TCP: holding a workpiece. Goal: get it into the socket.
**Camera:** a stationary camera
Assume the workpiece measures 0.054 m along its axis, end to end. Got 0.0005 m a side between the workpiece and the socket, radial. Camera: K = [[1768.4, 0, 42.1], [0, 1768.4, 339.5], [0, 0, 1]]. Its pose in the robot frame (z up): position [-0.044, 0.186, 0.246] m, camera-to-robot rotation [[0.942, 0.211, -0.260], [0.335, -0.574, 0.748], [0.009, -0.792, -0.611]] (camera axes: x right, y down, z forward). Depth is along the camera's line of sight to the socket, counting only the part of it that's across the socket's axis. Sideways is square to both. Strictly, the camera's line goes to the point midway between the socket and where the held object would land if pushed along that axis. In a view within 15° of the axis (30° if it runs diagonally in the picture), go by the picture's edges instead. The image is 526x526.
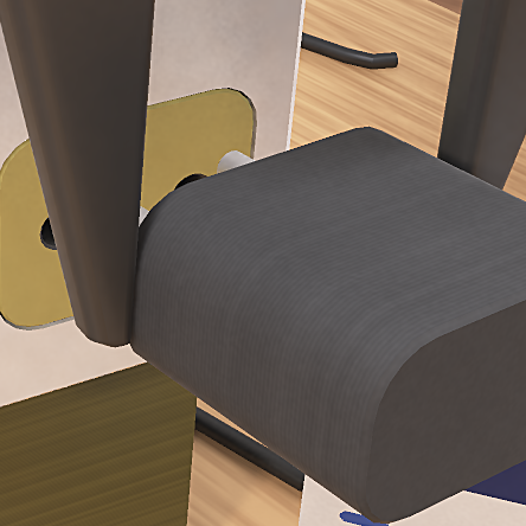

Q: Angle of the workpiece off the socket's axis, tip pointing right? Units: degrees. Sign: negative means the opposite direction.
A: -10
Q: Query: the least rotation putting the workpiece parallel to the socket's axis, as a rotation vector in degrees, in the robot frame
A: [3, 3, -9]
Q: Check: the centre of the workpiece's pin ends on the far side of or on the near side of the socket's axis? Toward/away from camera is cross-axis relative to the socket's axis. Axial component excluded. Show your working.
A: Tip at [167, 185], socket at [127, 211]
Gap along the axis ≈ 10.9 mm
Pushed straight in, it lands at [125, 142]
Its miss has a component of 50.5 px to the near side
Scale that way ≈ 5.77 px/mm
Offset = 50.5 / 5.77 = 8.8 mm
So: Near side
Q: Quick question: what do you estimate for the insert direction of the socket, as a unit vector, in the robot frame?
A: [-0.72, 0.70, 0.00]
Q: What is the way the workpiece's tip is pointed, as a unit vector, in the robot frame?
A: [-0.82, 0.57, -0.08]
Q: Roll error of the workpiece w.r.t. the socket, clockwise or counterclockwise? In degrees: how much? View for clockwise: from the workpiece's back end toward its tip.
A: Clockwise, 3°
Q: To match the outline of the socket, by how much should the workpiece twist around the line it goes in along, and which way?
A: Anticlockwise, 3°.
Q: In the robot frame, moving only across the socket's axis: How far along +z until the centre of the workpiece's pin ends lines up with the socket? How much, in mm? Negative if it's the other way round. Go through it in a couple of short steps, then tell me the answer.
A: Move right ≈ -5.8 mm, along [0.55, 0.56, 0.62]
Move to the far side ≈ 8.7 mm, along [0.43, 0.44, -0.79]
z: -5.8 × 0.62 + 8.7 × -0.79 = -10.5 mm
So: -10.5
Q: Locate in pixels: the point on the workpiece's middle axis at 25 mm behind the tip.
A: [309, 269]
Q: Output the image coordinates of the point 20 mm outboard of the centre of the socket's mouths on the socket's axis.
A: [205, 293]
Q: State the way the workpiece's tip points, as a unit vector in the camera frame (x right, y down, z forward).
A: [-0.58, -0.43, 0.69]
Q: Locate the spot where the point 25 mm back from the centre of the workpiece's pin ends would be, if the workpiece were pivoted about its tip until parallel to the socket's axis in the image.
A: [278, 295]
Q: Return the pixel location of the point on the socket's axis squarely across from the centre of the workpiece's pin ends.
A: [168, 254]
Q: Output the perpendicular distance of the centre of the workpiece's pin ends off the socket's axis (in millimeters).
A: 10.5 mm
